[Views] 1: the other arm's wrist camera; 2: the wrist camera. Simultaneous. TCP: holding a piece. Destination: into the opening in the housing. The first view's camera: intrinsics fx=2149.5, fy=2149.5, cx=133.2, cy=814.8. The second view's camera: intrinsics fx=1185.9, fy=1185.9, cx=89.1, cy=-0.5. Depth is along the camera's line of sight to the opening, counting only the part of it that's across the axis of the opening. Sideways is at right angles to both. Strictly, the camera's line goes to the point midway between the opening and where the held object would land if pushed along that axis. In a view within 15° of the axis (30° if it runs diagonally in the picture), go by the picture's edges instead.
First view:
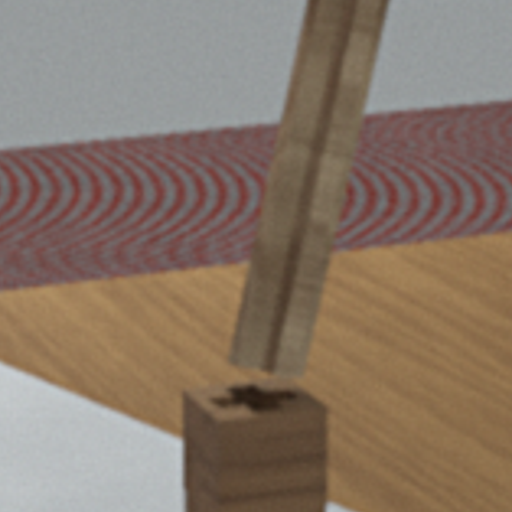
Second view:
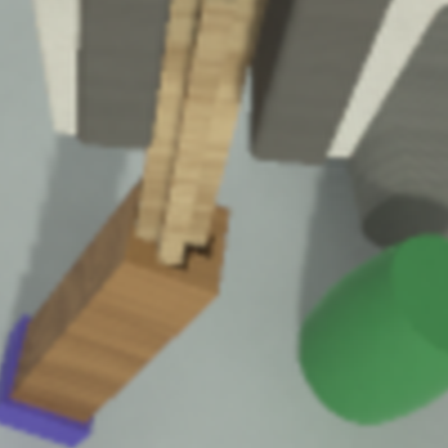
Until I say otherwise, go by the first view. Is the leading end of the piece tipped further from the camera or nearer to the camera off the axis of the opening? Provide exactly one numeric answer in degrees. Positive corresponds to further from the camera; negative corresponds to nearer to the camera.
-14
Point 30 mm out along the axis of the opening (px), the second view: [263, 139]
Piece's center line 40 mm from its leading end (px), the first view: [332, 73]
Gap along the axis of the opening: 3.1 mm
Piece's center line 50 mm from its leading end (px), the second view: [201, 67]
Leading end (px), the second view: [171, 231]
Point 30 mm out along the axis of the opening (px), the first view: [254, 176]
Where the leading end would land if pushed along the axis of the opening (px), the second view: [163, 239]
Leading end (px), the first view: [265, 370]
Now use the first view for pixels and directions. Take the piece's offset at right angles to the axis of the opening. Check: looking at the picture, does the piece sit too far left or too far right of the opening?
Too far right
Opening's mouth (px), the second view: [179, 234]
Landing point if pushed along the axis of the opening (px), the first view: [265, 392]
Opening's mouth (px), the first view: [254, 398]
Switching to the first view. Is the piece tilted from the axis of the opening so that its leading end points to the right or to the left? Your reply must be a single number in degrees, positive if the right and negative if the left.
-13
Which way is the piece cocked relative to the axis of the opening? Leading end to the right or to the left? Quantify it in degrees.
Left, 13°
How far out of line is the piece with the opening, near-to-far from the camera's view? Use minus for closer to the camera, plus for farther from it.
+2.6 mm
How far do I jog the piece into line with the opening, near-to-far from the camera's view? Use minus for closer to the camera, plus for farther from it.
-2.6 mm
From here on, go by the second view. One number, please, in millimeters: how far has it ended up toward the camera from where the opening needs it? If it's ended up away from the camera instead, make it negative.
+2.7 mm
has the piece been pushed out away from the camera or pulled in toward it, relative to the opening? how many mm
pulled in toward the camera, 2.7 mm
